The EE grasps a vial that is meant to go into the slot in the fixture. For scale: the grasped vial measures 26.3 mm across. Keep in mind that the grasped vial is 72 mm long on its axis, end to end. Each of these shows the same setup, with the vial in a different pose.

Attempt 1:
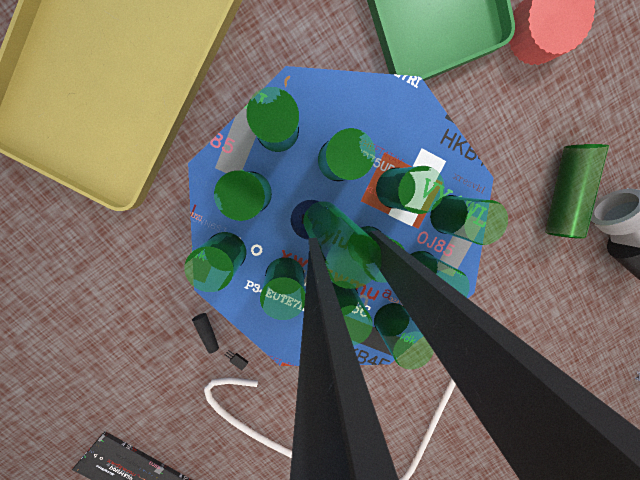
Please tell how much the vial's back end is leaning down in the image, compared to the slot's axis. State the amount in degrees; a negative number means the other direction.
7
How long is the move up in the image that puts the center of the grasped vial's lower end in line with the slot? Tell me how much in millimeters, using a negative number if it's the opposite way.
-0.3
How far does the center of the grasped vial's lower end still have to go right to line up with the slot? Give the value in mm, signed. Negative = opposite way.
-7.7
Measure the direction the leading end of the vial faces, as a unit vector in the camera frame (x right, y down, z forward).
[-0.18, -0.33, 0.93]
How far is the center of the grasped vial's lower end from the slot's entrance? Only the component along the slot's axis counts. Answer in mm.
Unclear from nearly end-on: about 0 to 11 mm. A look from the side would settle it.

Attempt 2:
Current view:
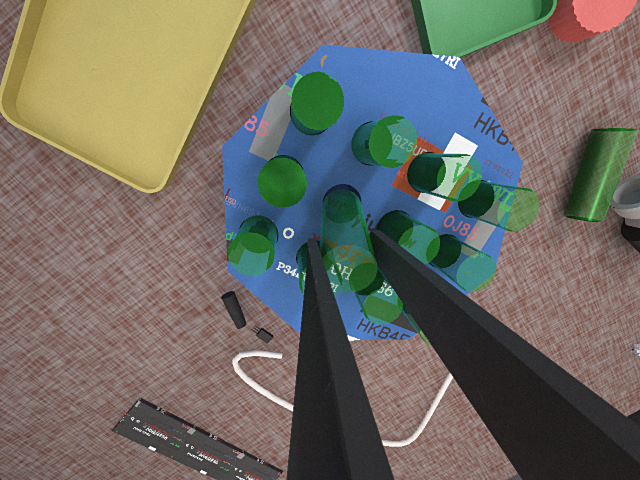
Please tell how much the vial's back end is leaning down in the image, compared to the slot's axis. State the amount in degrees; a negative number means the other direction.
12
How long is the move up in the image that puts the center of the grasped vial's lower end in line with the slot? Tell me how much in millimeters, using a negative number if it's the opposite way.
0.8
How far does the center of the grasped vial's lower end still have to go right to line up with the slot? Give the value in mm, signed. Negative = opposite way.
1.8
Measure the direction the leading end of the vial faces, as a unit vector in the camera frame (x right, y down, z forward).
[0.04, -0.49, 0.87]
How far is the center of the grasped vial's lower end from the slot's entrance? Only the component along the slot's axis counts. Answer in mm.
Unclear from nearly end-on: about 0 to 17 mm. A look from the side would settle it.

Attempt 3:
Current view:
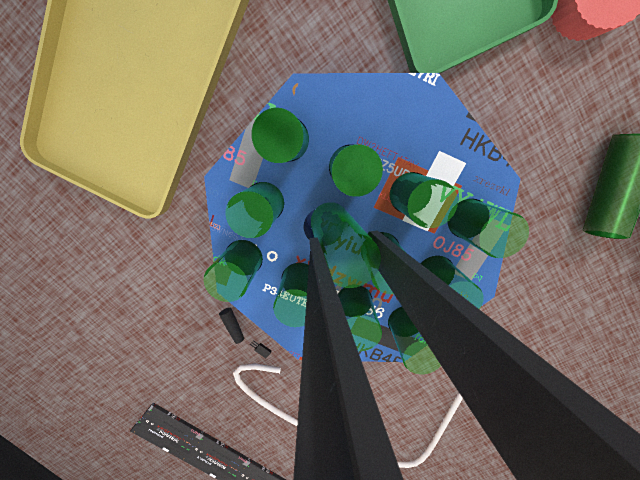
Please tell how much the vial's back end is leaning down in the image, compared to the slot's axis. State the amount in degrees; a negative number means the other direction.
1
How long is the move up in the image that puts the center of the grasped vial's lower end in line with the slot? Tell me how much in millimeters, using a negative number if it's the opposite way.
-4.9
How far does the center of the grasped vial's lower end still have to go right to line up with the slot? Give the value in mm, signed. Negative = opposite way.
-4.2
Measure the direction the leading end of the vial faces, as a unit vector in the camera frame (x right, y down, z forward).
[-0.09, -0.31, 0.95]
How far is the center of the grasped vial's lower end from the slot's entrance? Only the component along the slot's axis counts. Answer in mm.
Unclear at this size: about 0 to 10 mm. A closer look would settle it.
